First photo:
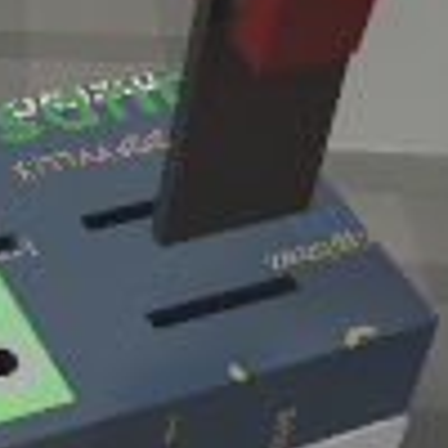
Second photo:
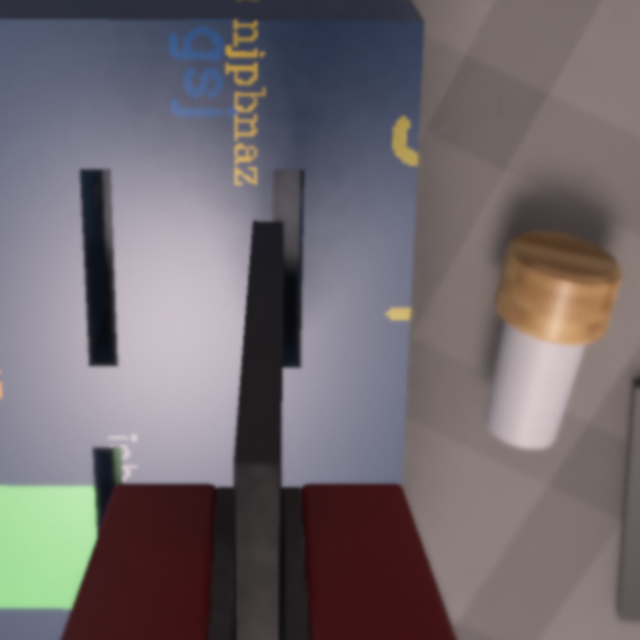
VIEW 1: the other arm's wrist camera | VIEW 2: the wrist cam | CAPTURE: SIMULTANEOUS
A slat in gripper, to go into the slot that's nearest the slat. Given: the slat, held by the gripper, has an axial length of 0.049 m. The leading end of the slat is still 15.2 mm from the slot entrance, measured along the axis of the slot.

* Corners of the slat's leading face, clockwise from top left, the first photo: (149, 233), (297, 198), (308, 212), (160, 248)
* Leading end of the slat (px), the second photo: (267, 330)
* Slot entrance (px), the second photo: (287, 271)
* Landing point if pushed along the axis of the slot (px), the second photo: (268, 275)
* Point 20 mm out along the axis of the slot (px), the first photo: (246, 209)

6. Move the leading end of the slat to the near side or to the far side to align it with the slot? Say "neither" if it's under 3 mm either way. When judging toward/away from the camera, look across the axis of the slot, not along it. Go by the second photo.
neither
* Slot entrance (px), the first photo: (224, 301)
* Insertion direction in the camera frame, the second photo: [0.01, -0.31, 0.95]
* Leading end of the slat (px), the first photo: (230, 222)

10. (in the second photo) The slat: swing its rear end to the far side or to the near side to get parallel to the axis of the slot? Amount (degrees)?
Far side, 1°
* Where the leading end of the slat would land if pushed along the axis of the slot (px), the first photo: (214, 292)
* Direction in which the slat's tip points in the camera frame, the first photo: [-0.18, 0.77, 0.61]
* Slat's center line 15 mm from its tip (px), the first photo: (248, 148)
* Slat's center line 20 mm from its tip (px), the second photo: (264, 421)

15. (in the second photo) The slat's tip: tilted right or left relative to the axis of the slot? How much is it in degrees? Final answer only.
Right, 1°
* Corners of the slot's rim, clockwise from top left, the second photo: (273, 169), (304, 169), (301, 368), (271, 367)
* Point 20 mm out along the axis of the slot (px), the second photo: (290, 346)

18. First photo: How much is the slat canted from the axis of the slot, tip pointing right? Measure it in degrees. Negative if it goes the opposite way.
0
